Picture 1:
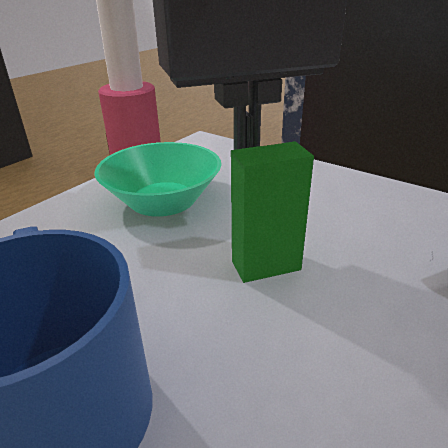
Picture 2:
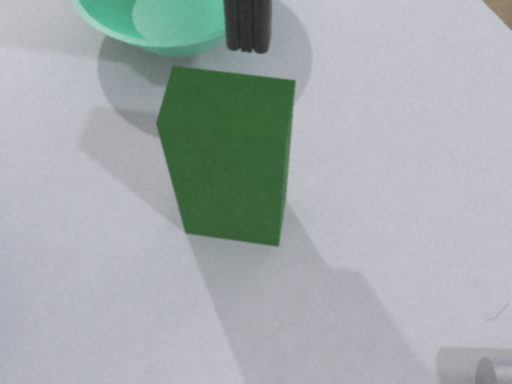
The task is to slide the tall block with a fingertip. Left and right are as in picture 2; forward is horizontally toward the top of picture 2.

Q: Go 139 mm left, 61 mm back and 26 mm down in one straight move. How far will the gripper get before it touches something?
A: About 132 mm
